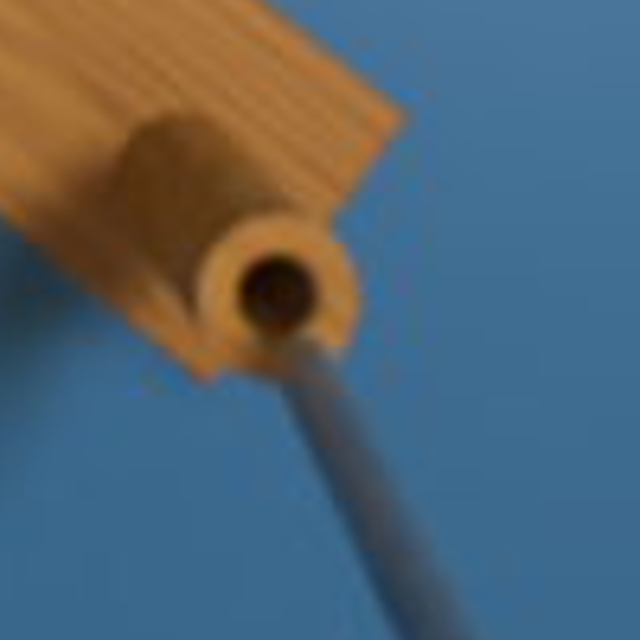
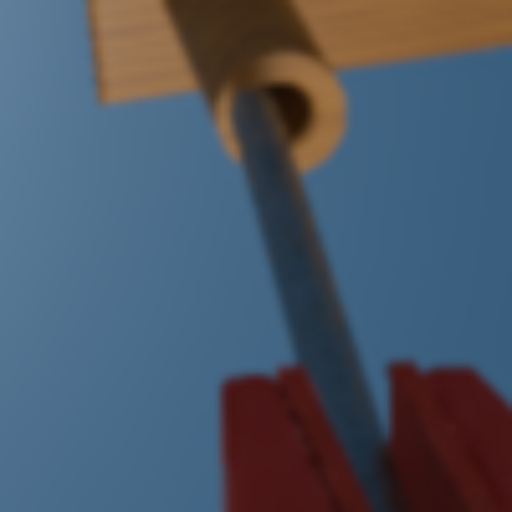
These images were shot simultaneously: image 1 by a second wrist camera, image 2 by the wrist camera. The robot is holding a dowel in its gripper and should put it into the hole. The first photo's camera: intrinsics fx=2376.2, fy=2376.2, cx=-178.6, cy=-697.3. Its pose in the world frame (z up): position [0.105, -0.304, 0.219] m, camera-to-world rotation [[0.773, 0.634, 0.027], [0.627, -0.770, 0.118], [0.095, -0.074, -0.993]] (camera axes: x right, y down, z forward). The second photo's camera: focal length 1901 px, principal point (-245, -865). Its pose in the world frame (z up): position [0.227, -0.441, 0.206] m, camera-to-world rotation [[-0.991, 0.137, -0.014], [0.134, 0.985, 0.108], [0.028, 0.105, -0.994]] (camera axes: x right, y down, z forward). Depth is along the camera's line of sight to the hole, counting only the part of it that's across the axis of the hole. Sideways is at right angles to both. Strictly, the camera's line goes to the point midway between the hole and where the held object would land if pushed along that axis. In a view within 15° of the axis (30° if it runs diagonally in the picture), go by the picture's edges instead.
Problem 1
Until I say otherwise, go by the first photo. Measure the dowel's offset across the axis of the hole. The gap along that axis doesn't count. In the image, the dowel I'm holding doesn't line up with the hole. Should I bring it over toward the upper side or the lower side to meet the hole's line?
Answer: upper

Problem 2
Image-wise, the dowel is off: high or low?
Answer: Low

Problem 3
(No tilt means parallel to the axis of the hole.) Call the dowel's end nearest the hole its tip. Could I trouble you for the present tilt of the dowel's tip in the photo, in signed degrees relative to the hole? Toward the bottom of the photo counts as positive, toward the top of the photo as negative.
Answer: -12°

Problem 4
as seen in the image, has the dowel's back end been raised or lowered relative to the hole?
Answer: it's been lowered.
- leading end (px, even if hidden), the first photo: (299, 359)
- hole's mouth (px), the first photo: (277, 299)
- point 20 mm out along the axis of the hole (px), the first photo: (359, 397)
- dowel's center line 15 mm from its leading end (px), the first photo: (359, 482)
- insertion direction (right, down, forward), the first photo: [-0.10, 0.07, 0.99]
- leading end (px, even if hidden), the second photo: (253, 111)
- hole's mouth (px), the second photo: (282, 115)
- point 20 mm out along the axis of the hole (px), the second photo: (351, 256)
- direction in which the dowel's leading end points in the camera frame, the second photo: [0.12, 0.05, 0.99]
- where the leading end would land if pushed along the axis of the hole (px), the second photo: (246, 97)
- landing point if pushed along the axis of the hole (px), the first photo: (291, 349)

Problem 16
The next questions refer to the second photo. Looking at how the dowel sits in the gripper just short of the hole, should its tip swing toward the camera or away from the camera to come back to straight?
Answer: Its tip should swing 12° toward the camera.

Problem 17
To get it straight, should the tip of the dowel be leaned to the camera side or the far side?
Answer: Lean it 12° to the camera side.
